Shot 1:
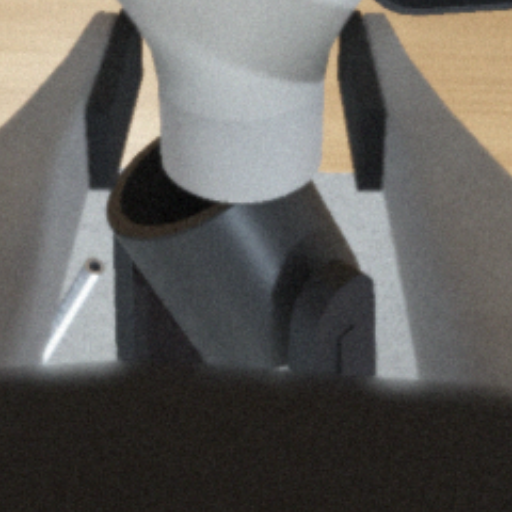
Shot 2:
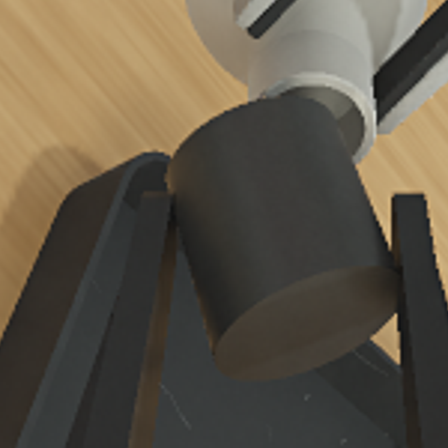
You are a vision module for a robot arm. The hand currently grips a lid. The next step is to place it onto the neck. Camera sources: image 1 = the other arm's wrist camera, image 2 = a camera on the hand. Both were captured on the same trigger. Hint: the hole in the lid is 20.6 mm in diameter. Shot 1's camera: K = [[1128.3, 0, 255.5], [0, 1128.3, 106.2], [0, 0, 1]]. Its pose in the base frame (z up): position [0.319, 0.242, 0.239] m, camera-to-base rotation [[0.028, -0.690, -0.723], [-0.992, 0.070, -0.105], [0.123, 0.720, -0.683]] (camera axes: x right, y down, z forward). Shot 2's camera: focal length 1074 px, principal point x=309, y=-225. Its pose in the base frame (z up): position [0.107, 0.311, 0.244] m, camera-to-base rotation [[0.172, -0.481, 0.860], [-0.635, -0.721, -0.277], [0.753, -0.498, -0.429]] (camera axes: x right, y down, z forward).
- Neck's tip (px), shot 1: x=242, y=156
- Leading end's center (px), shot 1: x=191, y=168
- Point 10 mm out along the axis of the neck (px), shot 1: x=242, y=222
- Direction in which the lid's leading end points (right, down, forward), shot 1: [-0.44, -0.76, -0.48]
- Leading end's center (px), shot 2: x=252, y=152
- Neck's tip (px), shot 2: x=311, y=129
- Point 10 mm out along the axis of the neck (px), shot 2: x=313, y=177
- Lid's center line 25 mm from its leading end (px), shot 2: x=311, y=324
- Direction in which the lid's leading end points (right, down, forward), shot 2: [-0.33, -0.59, 0.74]
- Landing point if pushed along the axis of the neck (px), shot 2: x=253, y=127
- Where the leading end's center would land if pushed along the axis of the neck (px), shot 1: x=189, y=131
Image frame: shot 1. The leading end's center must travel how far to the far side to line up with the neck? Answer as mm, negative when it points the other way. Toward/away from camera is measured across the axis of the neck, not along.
-6
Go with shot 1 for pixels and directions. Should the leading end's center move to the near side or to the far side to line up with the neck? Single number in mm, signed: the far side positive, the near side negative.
-6
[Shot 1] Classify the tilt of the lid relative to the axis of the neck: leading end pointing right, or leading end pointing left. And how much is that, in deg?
Left, 26°
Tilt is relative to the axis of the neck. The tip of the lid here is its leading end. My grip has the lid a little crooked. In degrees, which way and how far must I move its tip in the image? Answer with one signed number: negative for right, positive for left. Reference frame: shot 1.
-26°
